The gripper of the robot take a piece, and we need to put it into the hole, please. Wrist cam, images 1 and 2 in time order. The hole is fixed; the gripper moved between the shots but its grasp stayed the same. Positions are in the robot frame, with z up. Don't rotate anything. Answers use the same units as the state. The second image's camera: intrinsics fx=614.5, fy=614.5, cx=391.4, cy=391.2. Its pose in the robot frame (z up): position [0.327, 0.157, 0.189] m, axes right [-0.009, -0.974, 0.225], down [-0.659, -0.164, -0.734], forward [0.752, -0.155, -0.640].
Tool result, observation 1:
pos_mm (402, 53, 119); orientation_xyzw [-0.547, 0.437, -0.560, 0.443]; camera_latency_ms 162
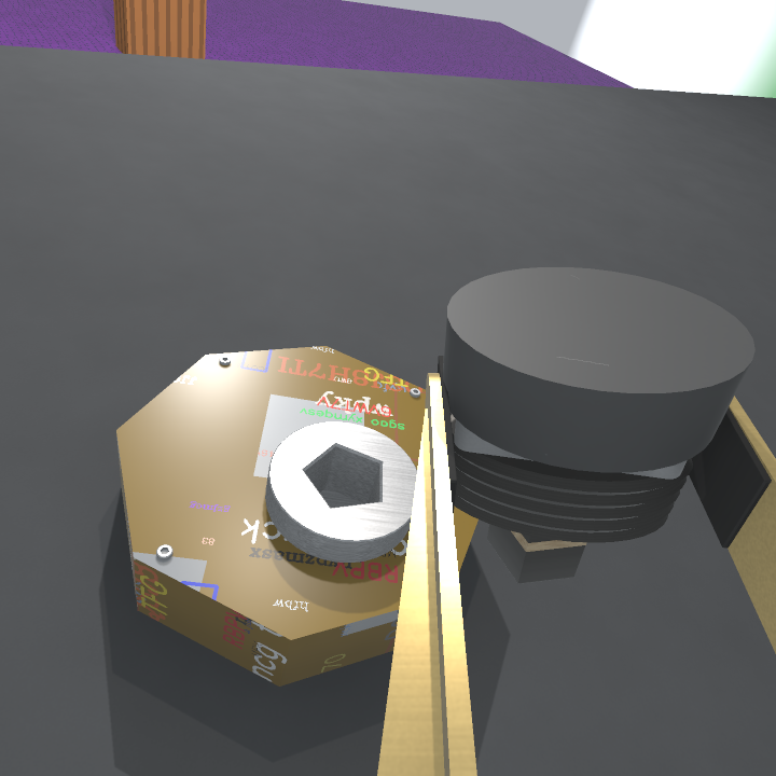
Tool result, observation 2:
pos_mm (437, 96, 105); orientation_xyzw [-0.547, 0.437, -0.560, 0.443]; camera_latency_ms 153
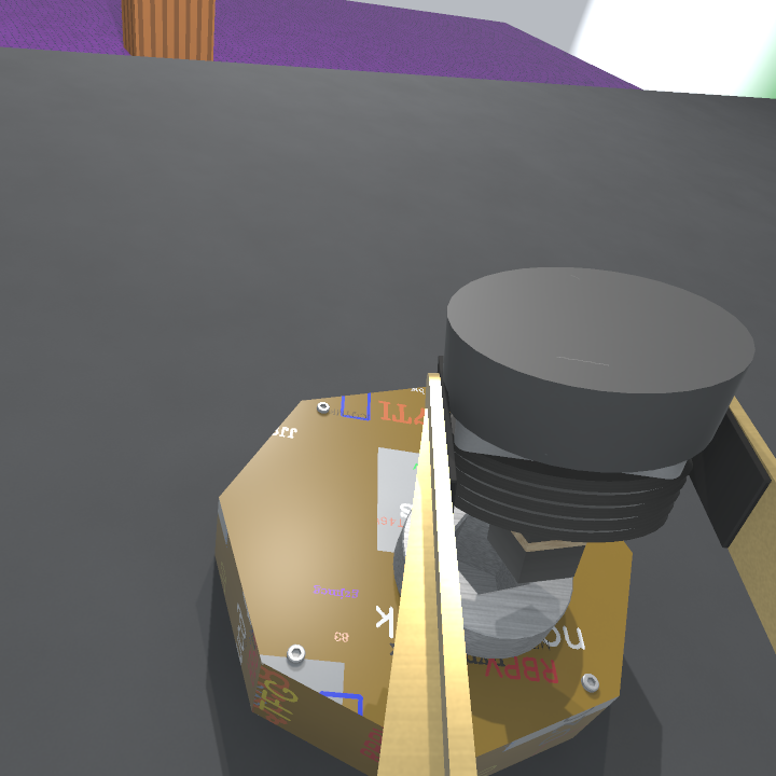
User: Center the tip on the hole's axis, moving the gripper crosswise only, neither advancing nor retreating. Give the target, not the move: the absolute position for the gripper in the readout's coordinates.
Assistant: (444, 103, 105)
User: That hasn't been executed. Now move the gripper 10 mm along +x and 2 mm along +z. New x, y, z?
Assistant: (447, 96, 107)
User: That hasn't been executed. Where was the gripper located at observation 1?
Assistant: (402, 53, 119)
